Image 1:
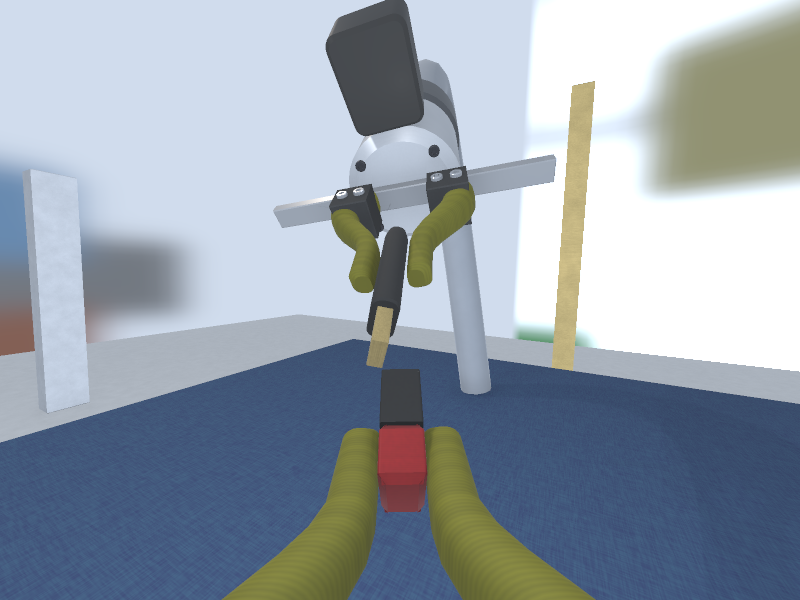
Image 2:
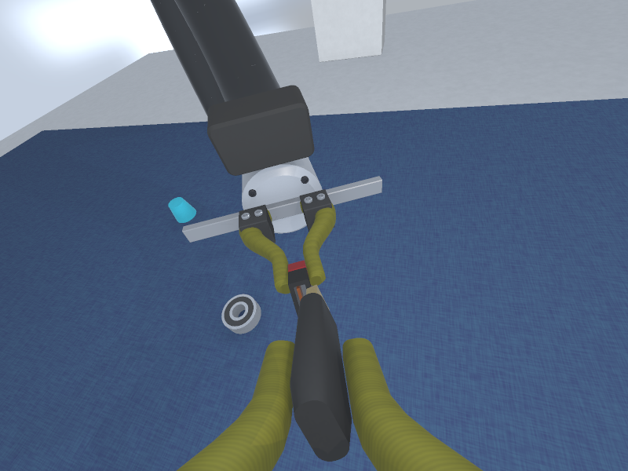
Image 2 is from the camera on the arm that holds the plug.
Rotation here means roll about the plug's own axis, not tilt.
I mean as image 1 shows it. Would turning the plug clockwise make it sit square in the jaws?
No

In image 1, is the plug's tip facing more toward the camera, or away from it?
Toward

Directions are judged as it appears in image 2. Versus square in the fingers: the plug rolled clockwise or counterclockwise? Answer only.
Counterclockwise
